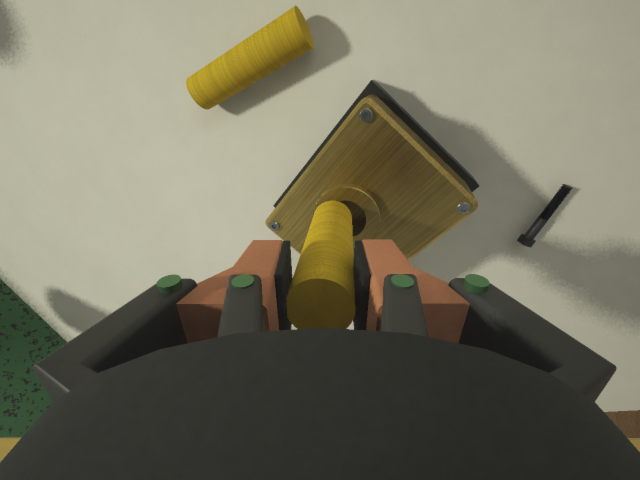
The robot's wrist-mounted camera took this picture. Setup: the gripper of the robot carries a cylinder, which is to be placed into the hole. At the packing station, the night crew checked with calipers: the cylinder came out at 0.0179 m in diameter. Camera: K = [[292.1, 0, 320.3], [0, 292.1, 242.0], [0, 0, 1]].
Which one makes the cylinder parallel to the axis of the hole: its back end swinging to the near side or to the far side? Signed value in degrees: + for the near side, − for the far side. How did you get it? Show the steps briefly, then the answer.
If it were straight, the cylinder would be seen about 27° from end-on
It's seen about 20° from end-on
Its back end leans 27 - 20 = 7° to the near side, so its tip points to the far side
=> -7
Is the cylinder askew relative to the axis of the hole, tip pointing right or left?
Left
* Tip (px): x=332, y=219
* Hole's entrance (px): x=345, y=219
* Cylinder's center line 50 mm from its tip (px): x=324, y=273
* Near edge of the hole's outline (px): x=353, y=202
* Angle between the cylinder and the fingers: 6°
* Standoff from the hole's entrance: 1.7 mm
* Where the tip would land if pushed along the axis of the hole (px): x=333, y=217
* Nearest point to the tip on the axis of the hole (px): x=345, y=221
